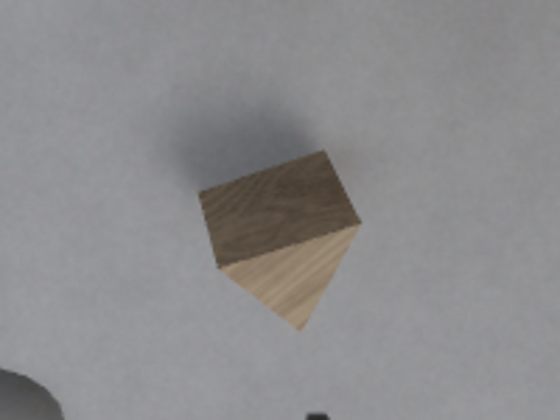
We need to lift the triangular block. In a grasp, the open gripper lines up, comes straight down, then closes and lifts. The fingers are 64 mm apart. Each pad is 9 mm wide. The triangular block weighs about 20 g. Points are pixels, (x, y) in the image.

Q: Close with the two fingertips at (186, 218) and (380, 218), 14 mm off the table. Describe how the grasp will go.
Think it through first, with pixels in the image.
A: Way in: clear.
The fingers overlap it by 29 mm from their tips.
Width at the pads: 37 mm
Once gripped, the pads press on it about 10° from head-on.
Weight: about 20 g
Center of mass: (278, 235), 8 mm horizontally from the middle of where it's gripped
The pads can hold that.
Answer: It's held firmly, and lifts cleanly.
